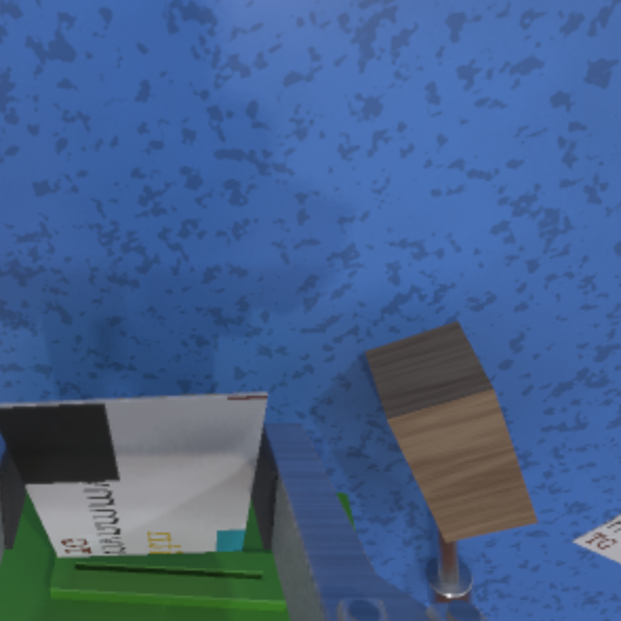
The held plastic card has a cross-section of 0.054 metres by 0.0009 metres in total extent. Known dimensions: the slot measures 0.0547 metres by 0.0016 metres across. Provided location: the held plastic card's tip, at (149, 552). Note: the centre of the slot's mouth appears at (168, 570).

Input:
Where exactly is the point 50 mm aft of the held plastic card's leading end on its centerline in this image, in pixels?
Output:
(138, 479)
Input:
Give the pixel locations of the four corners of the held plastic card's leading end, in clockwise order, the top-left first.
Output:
(63, 554), (236, 547), (237, 551), (63, 557)
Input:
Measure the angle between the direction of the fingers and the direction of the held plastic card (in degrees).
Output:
62°
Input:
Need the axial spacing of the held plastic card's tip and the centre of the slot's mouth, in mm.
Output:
4 mm
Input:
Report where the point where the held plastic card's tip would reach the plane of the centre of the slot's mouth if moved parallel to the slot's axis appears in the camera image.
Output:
(149, 560)
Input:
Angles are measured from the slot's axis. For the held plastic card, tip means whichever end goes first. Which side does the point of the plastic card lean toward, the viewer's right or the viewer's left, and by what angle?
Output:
The viewer's right, 2°
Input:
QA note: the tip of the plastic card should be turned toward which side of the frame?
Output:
Left
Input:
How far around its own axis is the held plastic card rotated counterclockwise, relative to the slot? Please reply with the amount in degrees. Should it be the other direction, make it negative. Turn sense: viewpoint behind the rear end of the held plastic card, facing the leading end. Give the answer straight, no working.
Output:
4
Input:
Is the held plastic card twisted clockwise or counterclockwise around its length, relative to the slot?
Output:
Counterclockwise
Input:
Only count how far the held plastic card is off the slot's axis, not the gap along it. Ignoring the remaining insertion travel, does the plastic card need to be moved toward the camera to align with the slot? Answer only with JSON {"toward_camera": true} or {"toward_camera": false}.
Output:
{"toward_camera": true}
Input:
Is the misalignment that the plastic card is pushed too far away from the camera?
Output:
Yes
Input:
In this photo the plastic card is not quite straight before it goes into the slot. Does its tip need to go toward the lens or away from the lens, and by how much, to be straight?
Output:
Toward the lens, 12°
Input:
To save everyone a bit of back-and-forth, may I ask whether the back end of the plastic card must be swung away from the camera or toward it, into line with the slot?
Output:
Away
